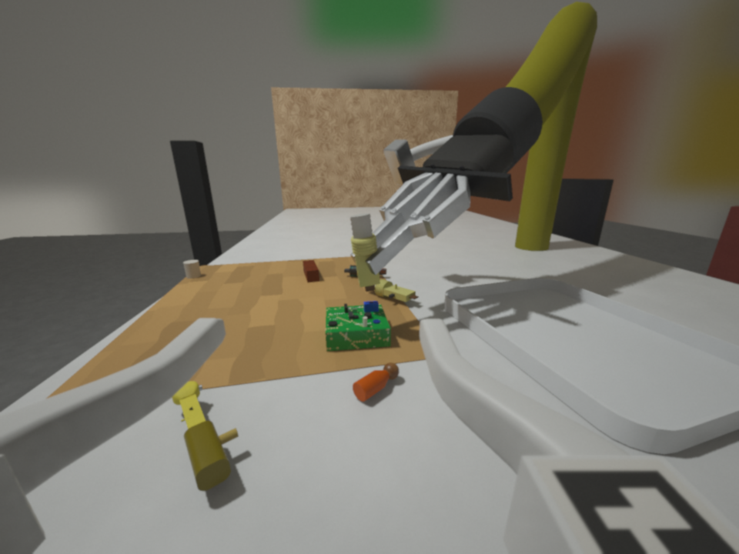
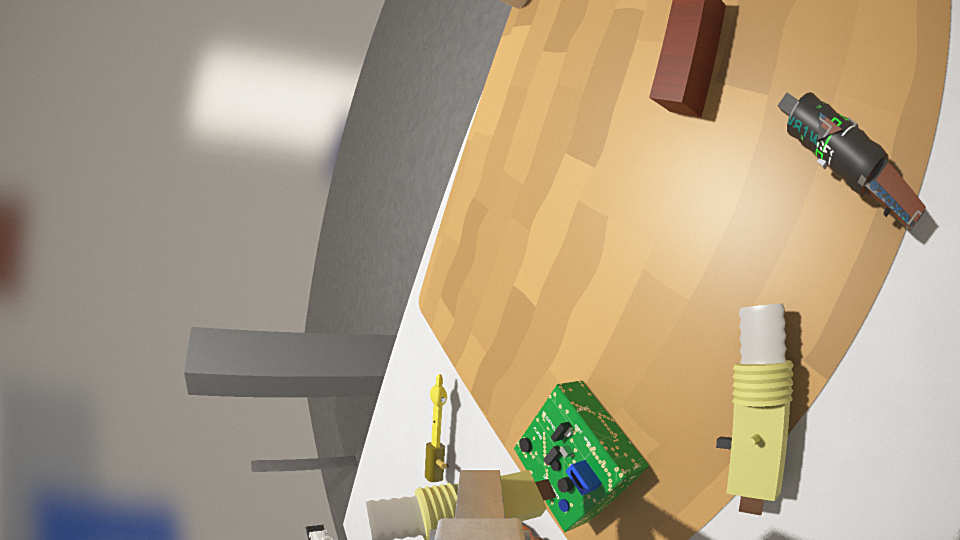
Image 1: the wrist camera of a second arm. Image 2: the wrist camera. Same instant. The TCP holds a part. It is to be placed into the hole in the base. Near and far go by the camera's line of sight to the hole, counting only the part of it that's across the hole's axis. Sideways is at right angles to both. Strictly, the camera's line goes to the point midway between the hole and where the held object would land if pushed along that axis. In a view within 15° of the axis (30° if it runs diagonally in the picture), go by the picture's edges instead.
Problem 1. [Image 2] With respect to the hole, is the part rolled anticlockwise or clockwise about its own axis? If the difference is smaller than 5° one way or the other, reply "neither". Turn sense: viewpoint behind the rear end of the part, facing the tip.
neither

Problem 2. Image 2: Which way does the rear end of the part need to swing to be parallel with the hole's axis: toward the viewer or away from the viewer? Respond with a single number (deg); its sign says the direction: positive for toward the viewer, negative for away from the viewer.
12

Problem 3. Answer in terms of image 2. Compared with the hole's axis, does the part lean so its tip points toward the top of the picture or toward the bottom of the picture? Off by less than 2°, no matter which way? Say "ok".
down

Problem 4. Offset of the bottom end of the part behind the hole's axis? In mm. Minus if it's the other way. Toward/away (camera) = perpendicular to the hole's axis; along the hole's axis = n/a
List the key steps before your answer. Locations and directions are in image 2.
Image 2: tip at [552, 488], hole at [576, 480]
Image 1: tip at [370, 290], hole at [371, 302]
Let g be the gap along the axis, d the offset away from image 2's camera, and s the offset downward in image 2
s ≈ 0.0 mm
In image 2 it looks 10.2 mm out along the axis: 0.74 g + 0.67 d = 10.2
In image 1 it looks 10.4 mm out along the axis: 0.92 g - 0.38 d - 0.09 s = 10.4
Solving: g = 12.1 mm, d = 1.9 mm
So: 1.9
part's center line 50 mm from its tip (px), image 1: [363, 239]
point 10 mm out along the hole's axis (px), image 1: [370, 292]
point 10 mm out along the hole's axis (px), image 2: [558, 486]
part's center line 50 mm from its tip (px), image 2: [428, 514]
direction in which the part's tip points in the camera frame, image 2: [0.94, 0.00, 0.35]
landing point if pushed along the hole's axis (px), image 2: [573, 481]
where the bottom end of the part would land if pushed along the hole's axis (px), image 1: [370, 303]
